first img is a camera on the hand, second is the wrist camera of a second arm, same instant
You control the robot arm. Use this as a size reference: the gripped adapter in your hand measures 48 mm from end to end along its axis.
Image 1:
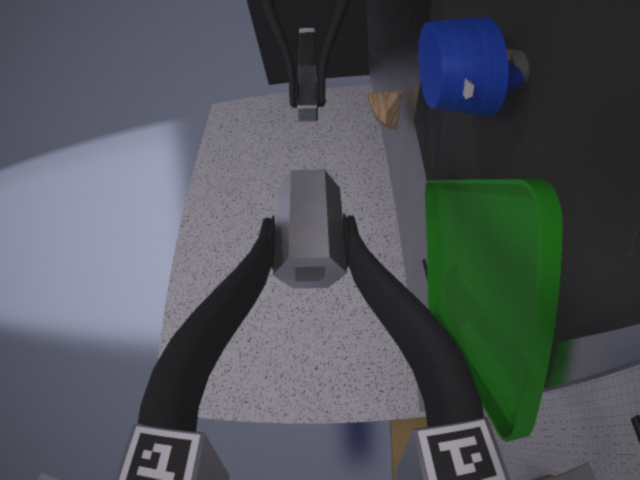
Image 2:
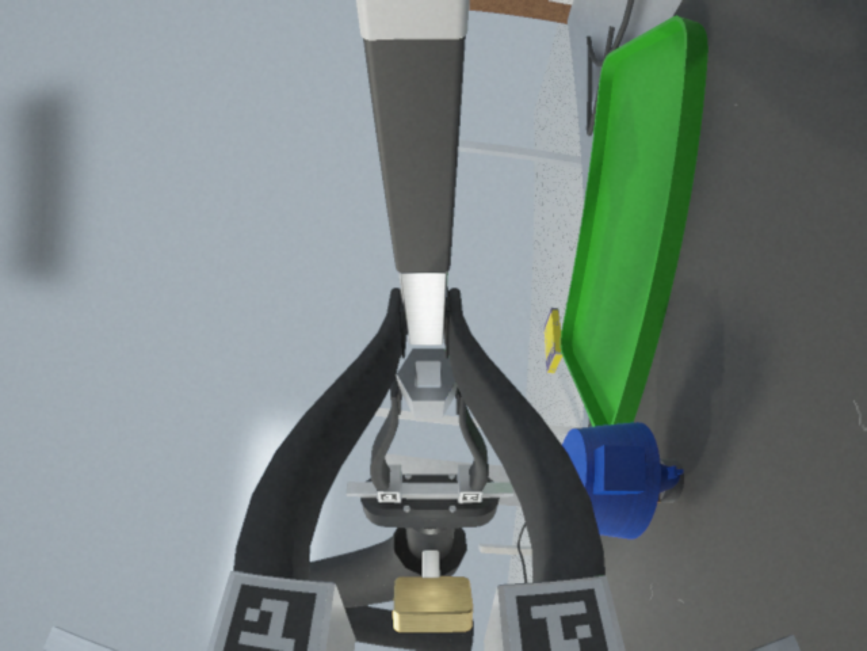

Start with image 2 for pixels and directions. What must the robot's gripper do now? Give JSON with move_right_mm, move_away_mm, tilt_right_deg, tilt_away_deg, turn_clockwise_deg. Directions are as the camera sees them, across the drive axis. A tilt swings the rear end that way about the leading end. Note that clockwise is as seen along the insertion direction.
{"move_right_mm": 0.0, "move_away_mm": 0.0, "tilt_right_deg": 0, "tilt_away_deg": 0, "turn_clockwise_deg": 0}
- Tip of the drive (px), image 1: [307, 114]
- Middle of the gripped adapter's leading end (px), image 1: [308, 188]
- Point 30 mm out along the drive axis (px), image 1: [308, 145]
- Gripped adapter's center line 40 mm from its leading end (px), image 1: [309, 257]
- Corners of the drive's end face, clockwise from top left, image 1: [299, 108], [316, 107], [316, 121], [299, 121]
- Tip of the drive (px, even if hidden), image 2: [426, 328]
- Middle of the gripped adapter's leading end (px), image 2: [428, 374]
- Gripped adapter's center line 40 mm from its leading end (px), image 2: [428, 392]
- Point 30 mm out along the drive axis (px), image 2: [427, 353]
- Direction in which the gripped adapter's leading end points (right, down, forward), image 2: [0.00, -0.38, -0.93]
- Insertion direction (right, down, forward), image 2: [0.00, -0.38, -0.93]
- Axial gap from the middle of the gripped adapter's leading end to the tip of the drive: 63 mm
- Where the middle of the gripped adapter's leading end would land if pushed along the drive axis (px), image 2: [426, 328]
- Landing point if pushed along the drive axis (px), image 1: [307, 114]
